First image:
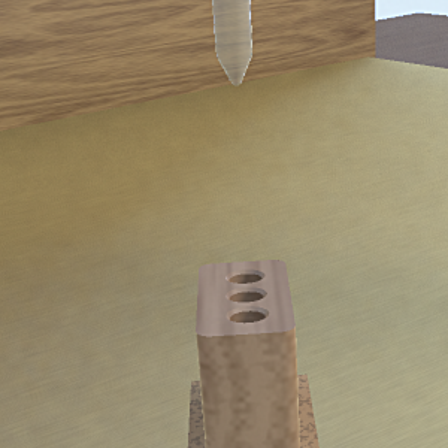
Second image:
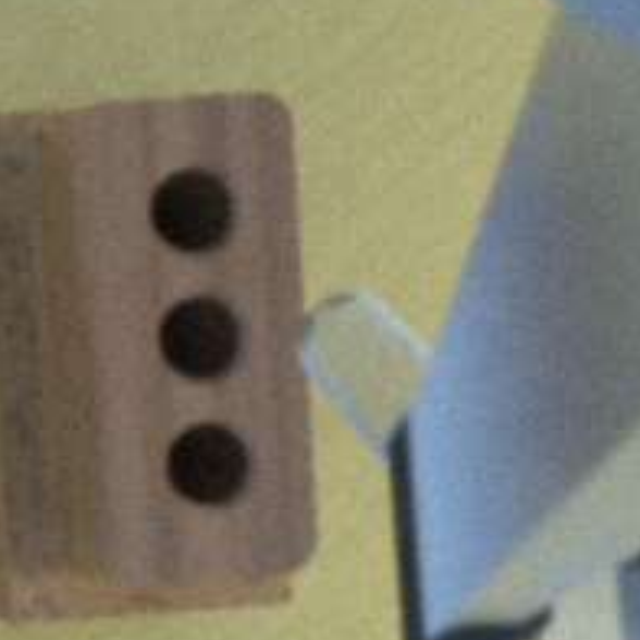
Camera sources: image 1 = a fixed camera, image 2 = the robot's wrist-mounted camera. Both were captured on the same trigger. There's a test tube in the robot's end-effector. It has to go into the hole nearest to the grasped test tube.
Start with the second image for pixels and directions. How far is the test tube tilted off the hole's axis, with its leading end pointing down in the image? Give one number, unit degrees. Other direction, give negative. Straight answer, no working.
-19

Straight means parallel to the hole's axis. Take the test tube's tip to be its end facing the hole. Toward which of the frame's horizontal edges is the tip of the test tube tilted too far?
Toward the top edge

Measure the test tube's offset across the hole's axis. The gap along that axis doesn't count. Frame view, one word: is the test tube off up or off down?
down

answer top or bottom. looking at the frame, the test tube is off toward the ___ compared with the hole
bottom

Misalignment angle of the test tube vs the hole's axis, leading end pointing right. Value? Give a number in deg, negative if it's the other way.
-1

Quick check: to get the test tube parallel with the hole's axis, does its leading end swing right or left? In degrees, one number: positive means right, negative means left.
1

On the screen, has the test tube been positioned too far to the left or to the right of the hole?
It has been positioned too far to the right.

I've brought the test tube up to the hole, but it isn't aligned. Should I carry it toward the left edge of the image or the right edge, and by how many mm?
The left edge, 1 mm
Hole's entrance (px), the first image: (246, 294)
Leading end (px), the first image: (236, 83)
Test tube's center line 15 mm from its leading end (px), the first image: (233, 32)
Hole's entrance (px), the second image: (200, 336)
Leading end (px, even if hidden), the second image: (326, 318)
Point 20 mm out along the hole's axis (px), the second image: (231, 325)
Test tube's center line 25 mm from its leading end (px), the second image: (390, 389)
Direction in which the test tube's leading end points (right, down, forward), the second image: [-0.05, -0.39, 0.92]
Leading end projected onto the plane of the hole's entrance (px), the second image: (207, 357)
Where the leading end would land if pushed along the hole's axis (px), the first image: (249, 297)
